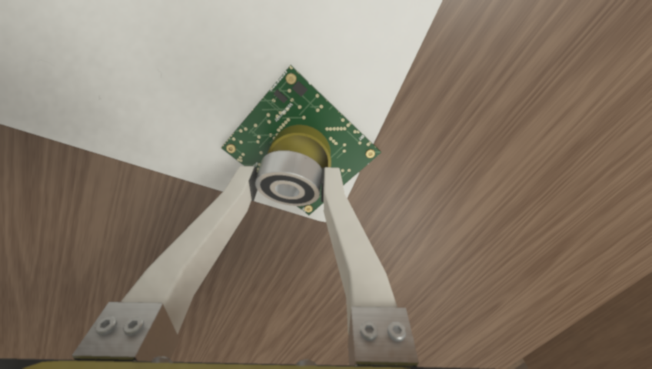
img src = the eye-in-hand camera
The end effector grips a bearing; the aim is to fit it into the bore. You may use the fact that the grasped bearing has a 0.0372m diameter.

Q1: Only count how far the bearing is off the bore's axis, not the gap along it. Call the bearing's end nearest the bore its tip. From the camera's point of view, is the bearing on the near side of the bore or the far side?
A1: The near side.
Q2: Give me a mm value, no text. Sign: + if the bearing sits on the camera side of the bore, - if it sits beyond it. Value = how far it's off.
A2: 1.4
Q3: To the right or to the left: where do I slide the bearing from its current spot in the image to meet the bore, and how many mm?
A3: To the right, 3.3 mm
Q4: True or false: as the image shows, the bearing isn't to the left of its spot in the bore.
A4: False
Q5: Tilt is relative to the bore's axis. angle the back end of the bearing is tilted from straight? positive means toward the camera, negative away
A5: -29°
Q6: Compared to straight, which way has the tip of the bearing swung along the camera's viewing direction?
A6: Toward the camera
